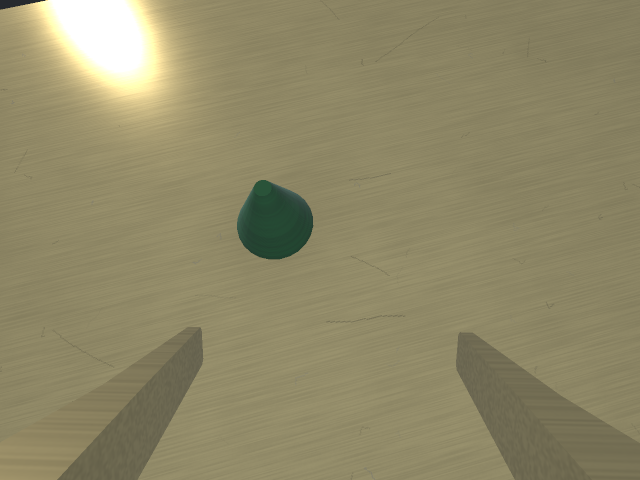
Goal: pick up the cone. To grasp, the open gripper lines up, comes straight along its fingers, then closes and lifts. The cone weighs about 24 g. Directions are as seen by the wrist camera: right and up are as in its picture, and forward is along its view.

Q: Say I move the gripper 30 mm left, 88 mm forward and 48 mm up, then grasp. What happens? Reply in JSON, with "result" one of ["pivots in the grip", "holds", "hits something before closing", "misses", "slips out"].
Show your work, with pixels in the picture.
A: Open fingertips: [196, 209] and [341, 211]
Their height above the table: 15 mm
Way in: clear.
The fingers overlap it by 24 mm from their tips.
Width at the pads: 31 mm
Once gripped, the pads press on it about 25° from head-on.
Weight: about 24 g
Center of mass: [271, 213]
The pads can hold that.
Answer: {"result": "holds"}

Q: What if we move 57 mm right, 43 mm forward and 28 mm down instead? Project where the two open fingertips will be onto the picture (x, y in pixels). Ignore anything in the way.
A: [370, 383] and [558, 387]

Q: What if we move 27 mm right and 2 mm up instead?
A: [289, 337] and [546, 342]

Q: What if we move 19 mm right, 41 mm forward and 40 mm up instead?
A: [279, 220] and [468, 222]
